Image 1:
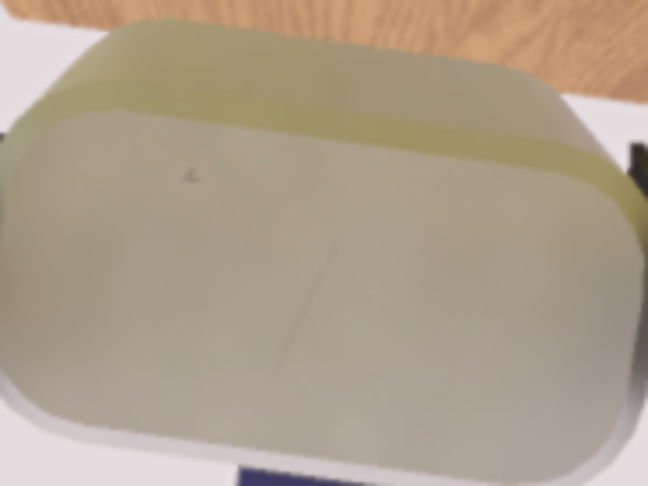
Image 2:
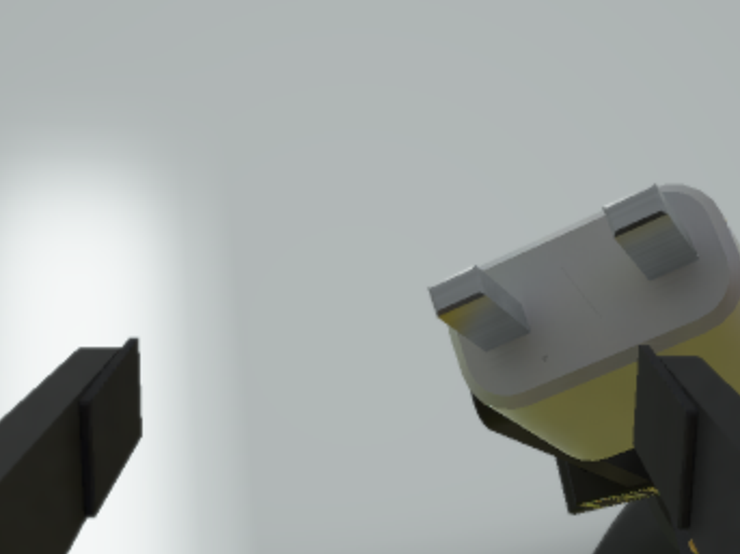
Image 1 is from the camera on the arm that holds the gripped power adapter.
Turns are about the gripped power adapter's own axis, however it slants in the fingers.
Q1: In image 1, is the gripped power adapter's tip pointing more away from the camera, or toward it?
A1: Away

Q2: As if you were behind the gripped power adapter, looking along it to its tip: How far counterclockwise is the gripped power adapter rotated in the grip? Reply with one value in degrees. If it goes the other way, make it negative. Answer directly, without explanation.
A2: -7.3
